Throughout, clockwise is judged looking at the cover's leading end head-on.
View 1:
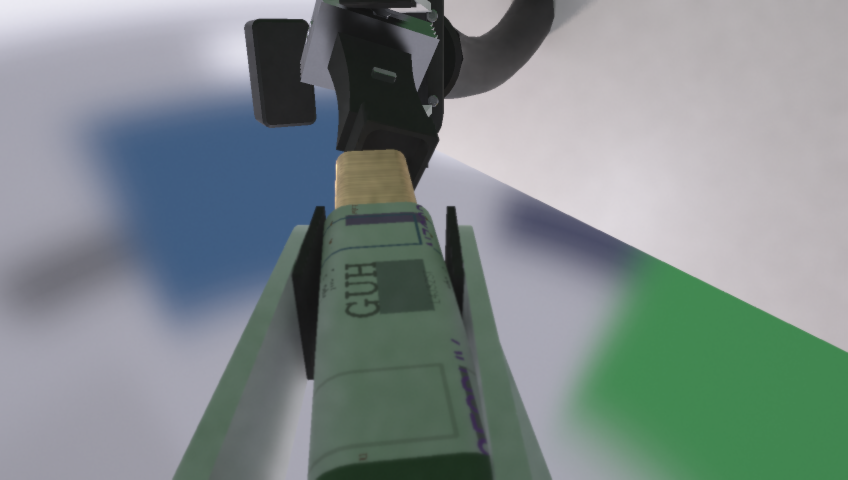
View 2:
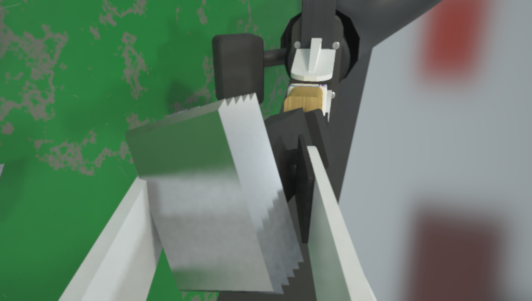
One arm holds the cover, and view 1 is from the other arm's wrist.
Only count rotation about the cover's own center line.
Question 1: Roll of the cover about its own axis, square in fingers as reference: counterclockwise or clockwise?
clockwise
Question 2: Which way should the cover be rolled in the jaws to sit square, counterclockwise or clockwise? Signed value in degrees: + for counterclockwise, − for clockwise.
18.4
